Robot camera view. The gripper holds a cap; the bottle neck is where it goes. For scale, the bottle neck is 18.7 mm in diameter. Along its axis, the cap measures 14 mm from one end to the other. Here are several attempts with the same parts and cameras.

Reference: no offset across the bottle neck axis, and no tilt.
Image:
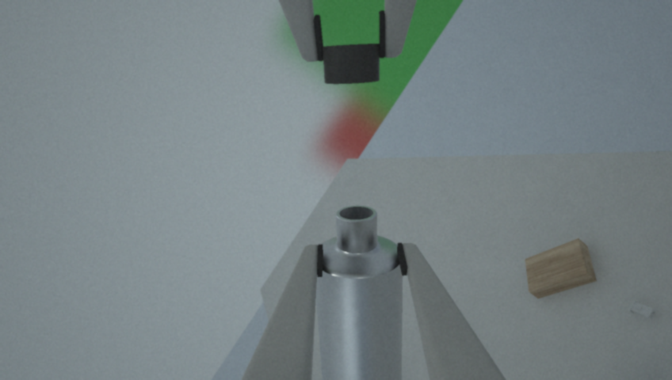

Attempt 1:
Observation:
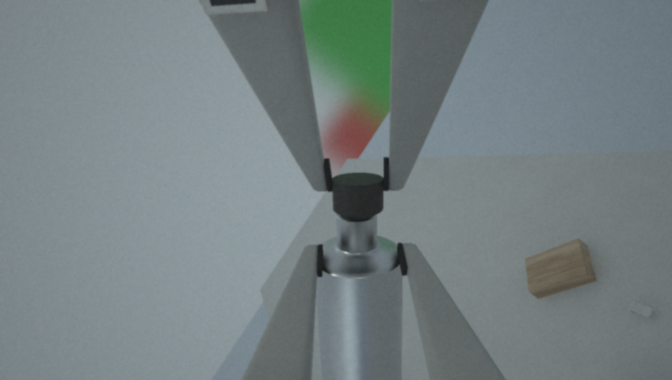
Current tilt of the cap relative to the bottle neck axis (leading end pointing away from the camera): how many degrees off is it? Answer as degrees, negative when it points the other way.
-3
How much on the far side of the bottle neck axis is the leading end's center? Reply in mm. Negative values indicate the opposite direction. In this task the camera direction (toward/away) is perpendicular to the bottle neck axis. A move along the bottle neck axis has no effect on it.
-3.9
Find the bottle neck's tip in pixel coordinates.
(356, 212)
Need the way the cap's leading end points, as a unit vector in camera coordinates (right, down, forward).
[0.03, 0.96, 0.28]

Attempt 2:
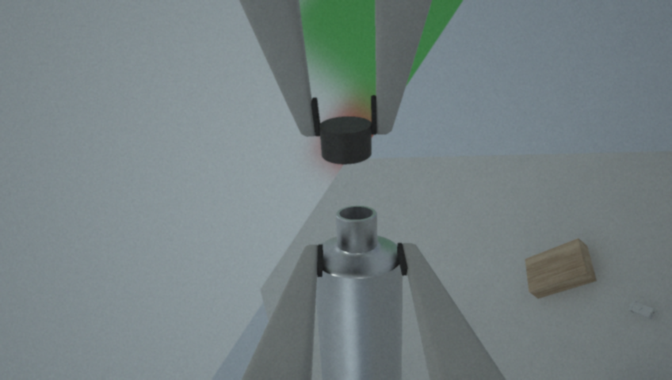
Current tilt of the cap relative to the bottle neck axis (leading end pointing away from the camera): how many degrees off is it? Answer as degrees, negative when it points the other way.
9
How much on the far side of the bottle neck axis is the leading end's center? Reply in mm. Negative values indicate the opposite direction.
4.8
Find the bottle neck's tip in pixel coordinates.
(356, 212)
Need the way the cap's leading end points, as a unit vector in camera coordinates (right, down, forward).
[0.05, 0.88, 0.48]

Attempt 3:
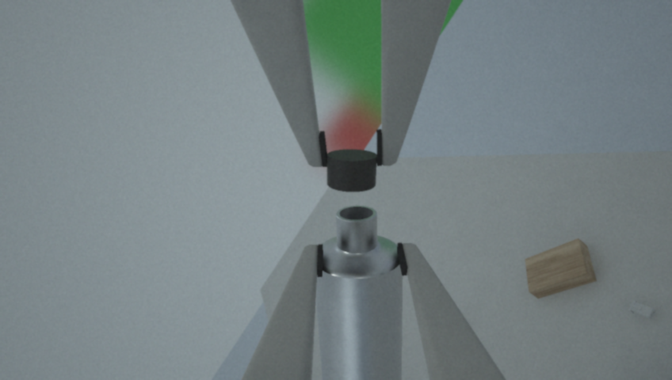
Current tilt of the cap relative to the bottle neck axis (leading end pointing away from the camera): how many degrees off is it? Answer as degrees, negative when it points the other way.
-1
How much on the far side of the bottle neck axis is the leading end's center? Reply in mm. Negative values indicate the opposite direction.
4.9
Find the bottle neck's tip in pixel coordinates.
(356, 212)
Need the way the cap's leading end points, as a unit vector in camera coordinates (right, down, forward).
[-0.01, 0.95, 0.32]

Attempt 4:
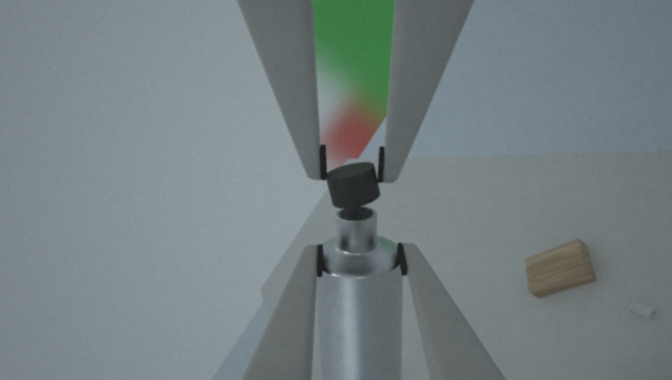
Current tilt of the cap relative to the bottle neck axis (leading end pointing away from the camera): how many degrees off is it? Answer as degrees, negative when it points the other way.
-1
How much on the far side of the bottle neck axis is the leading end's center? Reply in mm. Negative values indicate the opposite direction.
2.0
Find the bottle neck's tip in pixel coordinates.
(356, 212)
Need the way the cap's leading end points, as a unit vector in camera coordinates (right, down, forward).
[0.23, 0.93, 0.29]

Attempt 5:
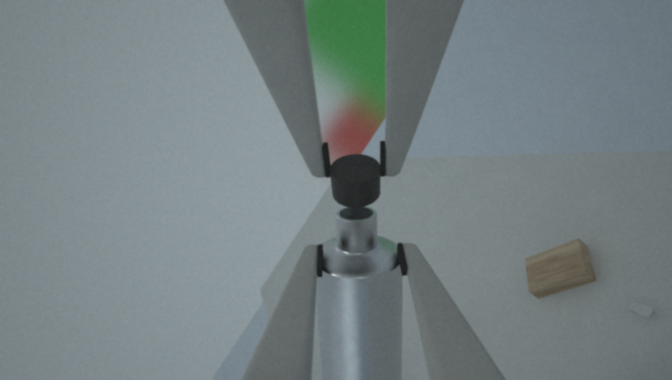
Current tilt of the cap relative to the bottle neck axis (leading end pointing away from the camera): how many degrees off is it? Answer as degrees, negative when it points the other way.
19
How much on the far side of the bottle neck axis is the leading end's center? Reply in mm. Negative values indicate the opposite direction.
5.7
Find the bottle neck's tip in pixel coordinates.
(356, 212)
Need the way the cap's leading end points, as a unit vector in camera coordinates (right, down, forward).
[0.08, 0.79, 0.61]

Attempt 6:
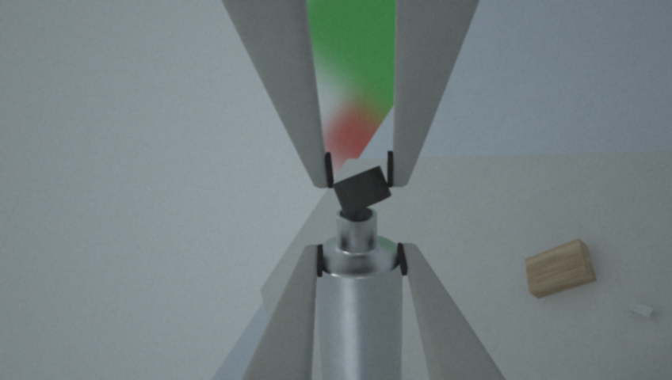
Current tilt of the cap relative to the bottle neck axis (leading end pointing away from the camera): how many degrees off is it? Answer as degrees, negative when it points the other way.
-18
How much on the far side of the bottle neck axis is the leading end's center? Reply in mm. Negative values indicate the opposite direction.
-6.2
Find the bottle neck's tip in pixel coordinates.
(356, 212)
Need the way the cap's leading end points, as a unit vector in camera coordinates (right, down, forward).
[0.37, 0.93, 0.00]

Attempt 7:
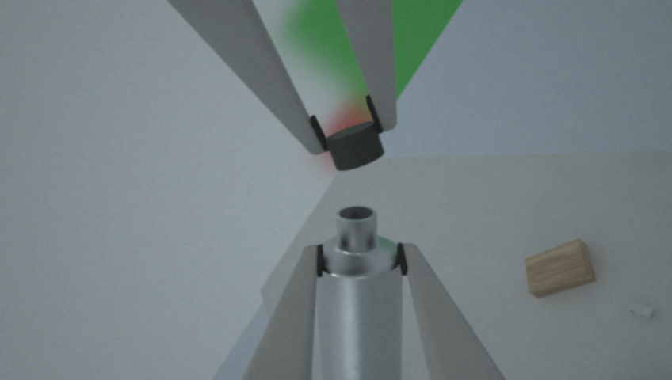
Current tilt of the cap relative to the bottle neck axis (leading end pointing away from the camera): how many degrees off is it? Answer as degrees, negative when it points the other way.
-1
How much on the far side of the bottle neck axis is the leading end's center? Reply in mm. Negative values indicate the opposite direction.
0.6
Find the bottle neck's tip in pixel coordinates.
(356, 212)
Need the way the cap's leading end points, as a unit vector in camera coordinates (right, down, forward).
[0.35, 0.90, 0.28]
